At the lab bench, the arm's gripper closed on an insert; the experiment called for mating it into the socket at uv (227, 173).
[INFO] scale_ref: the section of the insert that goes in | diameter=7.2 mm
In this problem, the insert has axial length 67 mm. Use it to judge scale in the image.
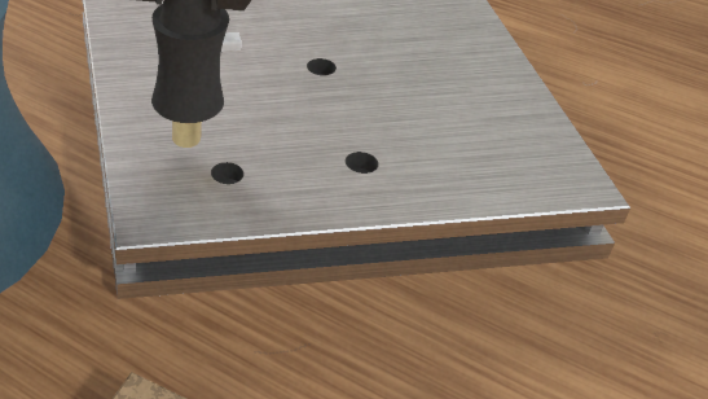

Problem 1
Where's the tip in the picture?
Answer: [186, 139]
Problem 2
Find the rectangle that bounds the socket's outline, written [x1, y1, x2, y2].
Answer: [210, 162, 243, 184]
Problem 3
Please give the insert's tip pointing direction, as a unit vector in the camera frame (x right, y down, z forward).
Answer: [0.04, 0.75, 0.66]
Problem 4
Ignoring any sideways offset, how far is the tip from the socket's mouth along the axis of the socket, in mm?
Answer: 5.0 mm
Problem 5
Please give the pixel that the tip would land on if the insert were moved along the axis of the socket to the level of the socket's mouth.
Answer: [185, 154]
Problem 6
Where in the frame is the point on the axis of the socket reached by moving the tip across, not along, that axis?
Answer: [228, 158]
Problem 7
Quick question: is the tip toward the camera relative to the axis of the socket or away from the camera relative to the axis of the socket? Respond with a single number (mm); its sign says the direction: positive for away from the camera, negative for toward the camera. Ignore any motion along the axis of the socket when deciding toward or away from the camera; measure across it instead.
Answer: 6.5
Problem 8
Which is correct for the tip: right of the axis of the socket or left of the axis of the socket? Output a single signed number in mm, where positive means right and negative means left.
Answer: -10.6
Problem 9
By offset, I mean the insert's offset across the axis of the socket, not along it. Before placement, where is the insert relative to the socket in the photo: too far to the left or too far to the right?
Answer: It's too far to the left.
